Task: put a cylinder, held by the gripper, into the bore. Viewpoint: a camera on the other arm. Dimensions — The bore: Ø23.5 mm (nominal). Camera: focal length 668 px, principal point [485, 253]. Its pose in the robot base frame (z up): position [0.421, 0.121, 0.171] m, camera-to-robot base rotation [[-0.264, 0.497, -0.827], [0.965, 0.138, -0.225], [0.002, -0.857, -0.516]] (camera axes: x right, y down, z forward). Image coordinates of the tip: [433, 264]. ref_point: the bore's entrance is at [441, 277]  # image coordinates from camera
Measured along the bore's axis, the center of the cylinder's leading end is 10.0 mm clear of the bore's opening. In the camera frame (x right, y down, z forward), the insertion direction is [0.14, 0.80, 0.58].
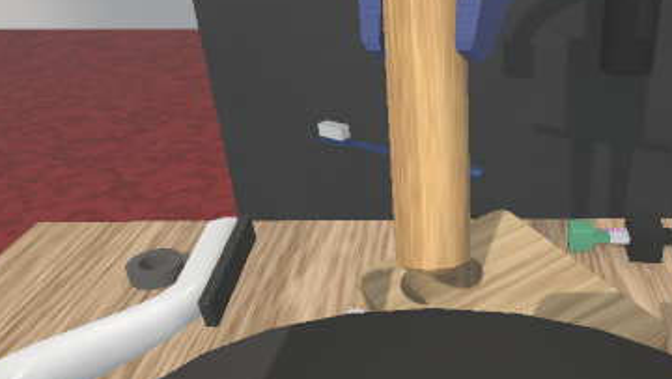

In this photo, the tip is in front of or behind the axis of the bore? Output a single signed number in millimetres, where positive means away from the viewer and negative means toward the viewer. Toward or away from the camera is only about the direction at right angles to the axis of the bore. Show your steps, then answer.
Tip at [433, 264], bore at [441, 277]
Gap along the axis ≈ 10.0 mm
Pushed straight in, it lands at [440, 294]
Its miss has a component of 15.7 px toward the viewer
Scale that way ≈ 2.22 px/mm
Offset = 15.7 / 2.22 = 7.1 mm
Final answer: -7.1
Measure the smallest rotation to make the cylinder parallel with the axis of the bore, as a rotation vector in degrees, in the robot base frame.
[2, 20, 2]
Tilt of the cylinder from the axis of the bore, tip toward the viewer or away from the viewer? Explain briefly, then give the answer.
If it were straight, the cylinder would be seen about 54° from end-on
It's seen about 72° from end-on
Its rear end leans 72 - 54 = 18° away from the viewer, so its tip points toward the viewer
Final answer: Toward
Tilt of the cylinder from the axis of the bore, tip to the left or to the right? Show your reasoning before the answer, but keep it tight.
Tip at [433, 264]
50 mm back along its center line: [426, 66]
If it were straight, that would be at [391, 83]
The difference has a component of 39.6 px to the right
At about 4.38 px/mm, that's 39.6 / 4.38 = 9.0 mm
Its rear end leans asin(9.0 / 50) = 10° that way, so its tip points to the left
Final answer: Left
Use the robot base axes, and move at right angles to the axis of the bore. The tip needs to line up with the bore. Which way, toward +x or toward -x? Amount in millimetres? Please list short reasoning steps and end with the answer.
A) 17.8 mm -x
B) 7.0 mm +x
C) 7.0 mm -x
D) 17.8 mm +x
Move to the right ≈ 1.4 mm, along [-0.43, 0.89, 0.15]
Move away from the viewer ≈ 7.1 mm, along [-0.90, -0.44, 0.06]
x: 1.4 × -0.43 + 7.1 × -0.9 = -7.0 mm
Final answer: C
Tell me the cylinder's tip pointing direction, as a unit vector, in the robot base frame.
[0.23, 0.07, -0.97]
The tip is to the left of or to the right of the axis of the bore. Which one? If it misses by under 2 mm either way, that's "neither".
neither
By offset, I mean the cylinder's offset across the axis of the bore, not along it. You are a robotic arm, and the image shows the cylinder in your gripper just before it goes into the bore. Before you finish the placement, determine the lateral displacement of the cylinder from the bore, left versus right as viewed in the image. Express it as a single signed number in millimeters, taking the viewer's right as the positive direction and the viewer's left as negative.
-1.4 mm
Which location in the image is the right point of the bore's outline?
[482, 268]
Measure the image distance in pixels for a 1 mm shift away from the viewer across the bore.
2.2
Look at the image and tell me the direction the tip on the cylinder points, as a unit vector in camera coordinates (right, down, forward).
[0.01, 0.96, 0.30]
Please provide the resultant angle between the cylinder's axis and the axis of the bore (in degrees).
20
